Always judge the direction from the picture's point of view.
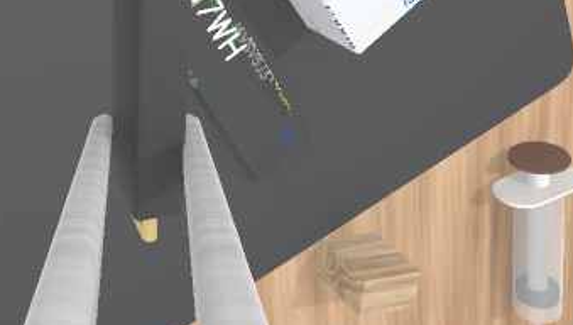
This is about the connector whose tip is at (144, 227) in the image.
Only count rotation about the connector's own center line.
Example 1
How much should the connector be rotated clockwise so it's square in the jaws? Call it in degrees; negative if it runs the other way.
17
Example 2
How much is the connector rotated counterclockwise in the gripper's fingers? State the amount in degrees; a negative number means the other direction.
17
